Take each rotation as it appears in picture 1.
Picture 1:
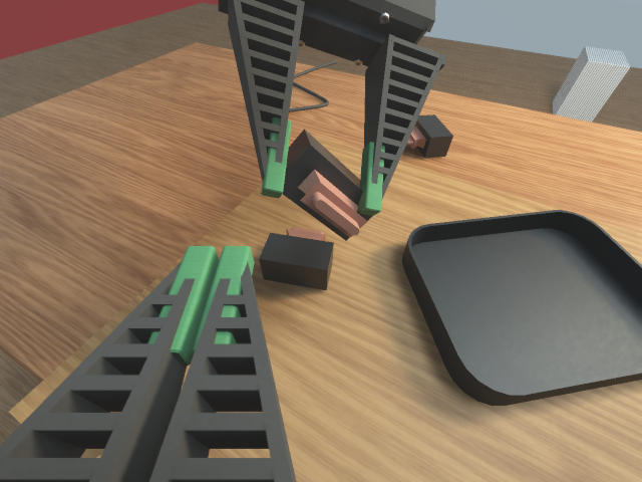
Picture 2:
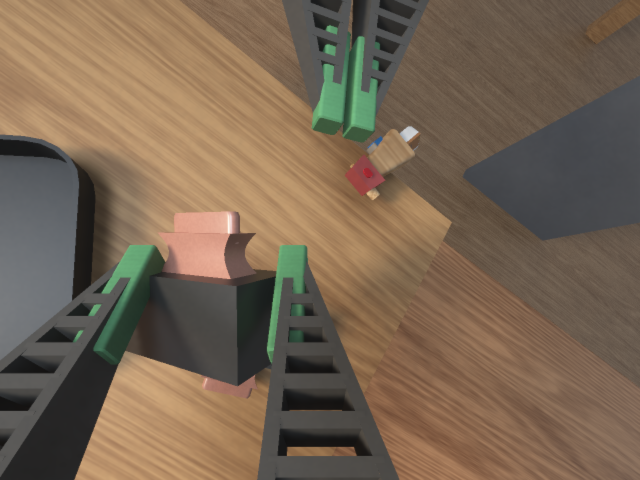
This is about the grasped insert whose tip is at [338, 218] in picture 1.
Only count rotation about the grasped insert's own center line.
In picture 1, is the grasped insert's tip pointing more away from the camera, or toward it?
Toward
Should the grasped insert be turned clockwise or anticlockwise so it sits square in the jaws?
Anticlockwise
